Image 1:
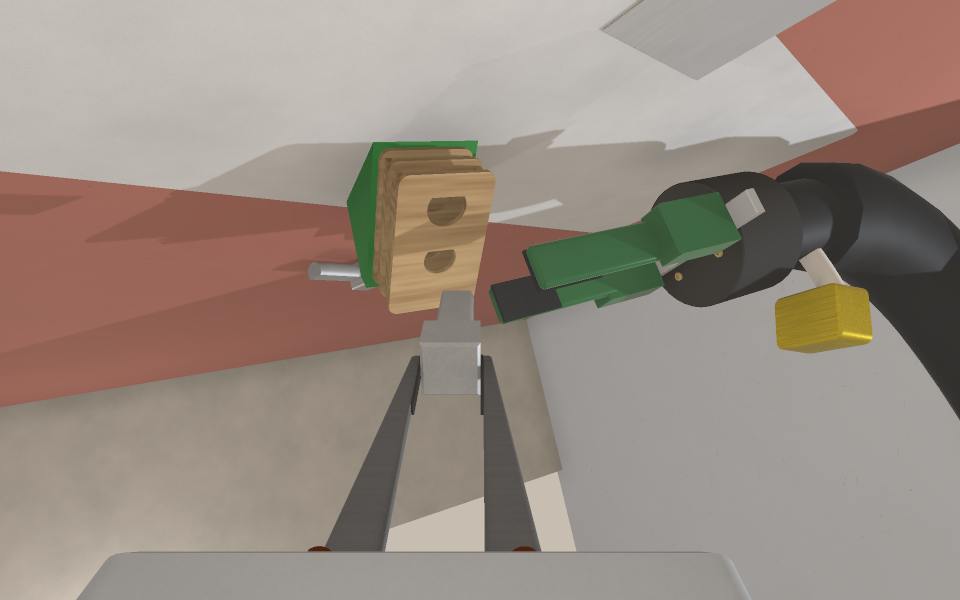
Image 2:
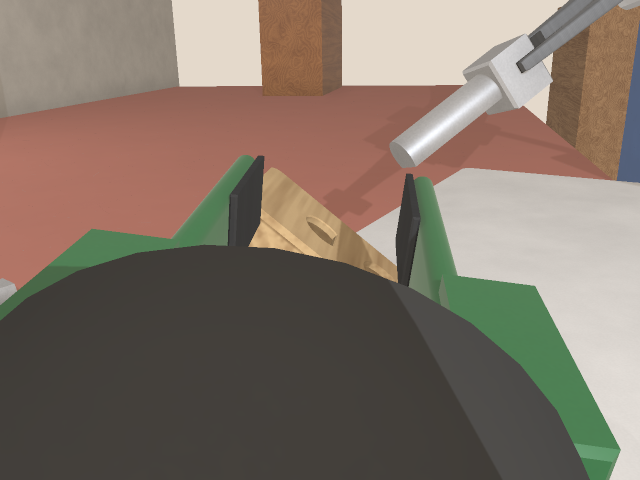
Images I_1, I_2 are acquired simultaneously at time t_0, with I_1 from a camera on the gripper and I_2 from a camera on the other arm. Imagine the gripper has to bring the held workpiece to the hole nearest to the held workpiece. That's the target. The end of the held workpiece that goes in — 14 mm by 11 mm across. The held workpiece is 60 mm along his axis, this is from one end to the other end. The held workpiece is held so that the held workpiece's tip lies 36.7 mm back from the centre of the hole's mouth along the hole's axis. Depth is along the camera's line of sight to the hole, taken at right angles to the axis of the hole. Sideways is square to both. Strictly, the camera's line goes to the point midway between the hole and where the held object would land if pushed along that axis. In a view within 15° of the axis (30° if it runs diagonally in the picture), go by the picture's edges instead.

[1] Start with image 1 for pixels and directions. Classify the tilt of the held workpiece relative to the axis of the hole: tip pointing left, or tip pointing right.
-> right
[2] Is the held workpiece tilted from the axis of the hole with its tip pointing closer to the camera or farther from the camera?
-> farther
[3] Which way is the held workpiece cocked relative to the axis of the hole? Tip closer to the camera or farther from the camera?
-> farther
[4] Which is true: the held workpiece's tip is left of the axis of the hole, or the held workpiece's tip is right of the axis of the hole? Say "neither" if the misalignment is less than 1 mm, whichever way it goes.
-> left
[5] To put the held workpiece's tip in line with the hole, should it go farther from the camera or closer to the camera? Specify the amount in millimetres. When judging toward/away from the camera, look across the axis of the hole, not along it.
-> farther, 8.0 mm
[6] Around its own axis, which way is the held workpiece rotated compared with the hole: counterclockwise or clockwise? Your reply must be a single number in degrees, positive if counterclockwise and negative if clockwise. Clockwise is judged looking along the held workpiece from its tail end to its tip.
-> 6
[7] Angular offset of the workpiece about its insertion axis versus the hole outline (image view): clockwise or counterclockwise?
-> counterclockwise
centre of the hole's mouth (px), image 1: x=439, y=260
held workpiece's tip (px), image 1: x=457, y=299
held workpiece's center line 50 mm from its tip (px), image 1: x=451, y=356
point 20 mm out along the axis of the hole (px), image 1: x=456, y=283
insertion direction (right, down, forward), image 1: [-0.42, -0.59, 0.69]
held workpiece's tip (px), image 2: x=402, y=158
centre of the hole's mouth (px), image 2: x=324, y=231
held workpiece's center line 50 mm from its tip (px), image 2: x=505, y=76
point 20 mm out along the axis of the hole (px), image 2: x=360, y=189
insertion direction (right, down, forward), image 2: [-0.62, 0.71, 0.33]
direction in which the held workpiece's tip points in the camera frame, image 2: [-0.77, 0.62, -0.16]
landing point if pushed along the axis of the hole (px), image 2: x=336, y=233
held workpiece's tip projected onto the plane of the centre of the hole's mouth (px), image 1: x=426, y=253
